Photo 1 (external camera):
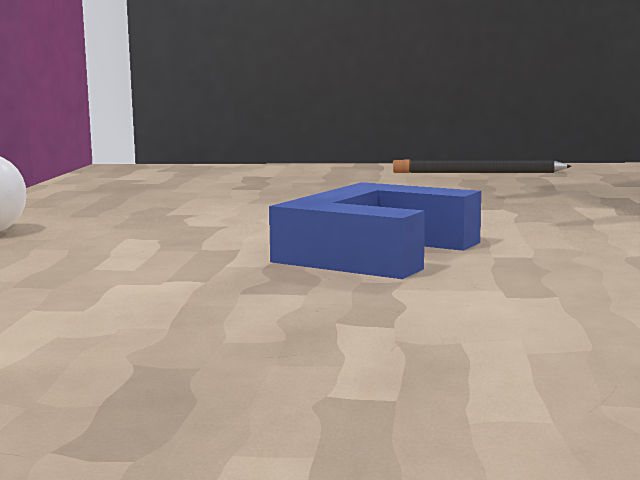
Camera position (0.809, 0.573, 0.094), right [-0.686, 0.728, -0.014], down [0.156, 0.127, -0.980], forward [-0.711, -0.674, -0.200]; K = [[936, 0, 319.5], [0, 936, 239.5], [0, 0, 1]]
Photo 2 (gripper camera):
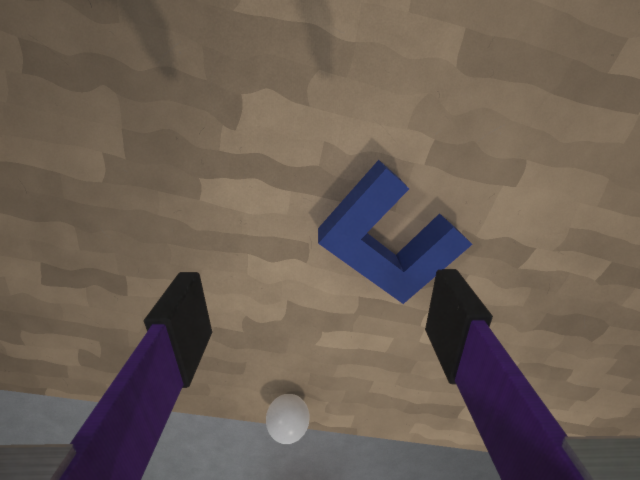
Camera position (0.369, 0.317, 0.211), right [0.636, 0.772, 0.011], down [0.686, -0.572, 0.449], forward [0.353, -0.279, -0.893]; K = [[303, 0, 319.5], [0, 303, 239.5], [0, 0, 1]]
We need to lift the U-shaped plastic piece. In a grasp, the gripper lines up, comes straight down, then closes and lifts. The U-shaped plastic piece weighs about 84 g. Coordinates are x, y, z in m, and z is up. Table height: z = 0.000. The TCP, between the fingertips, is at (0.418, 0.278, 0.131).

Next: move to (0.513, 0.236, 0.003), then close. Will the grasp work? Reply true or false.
false

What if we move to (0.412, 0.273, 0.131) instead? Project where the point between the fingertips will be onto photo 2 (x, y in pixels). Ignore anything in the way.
(293, 298)

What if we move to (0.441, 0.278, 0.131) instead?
(359, 341)

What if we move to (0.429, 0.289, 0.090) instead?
(353, 246)

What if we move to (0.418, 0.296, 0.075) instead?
(348, 207)
